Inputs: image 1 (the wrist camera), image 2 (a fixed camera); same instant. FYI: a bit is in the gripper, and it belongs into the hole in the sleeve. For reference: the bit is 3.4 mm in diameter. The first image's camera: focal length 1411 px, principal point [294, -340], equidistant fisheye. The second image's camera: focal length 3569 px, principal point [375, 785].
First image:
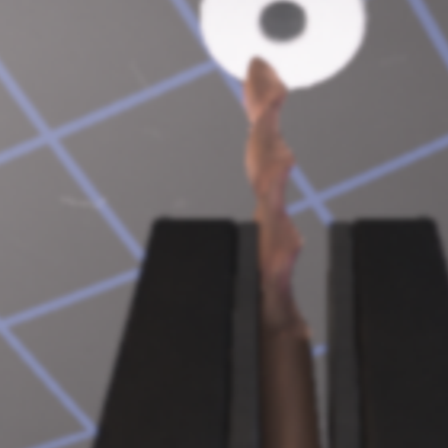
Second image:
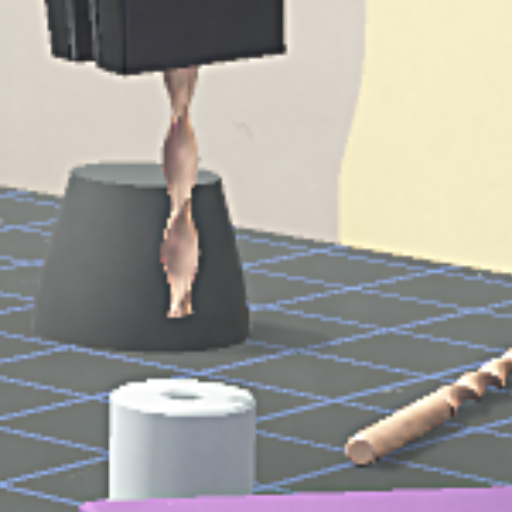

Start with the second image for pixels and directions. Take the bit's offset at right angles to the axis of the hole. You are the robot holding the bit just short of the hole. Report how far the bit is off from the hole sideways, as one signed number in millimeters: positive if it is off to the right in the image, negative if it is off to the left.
-1 mm

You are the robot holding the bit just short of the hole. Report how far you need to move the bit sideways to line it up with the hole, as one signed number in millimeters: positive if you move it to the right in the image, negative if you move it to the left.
+1 mm

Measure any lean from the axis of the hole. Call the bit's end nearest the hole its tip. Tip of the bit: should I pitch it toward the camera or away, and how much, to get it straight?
Toward, 3°

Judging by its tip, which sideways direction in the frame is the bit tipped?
Right

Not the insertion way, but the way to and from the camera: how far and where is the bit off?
1 mm too far from the camera

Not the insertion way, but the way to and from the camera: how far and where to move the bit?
1 mm closer to the camera
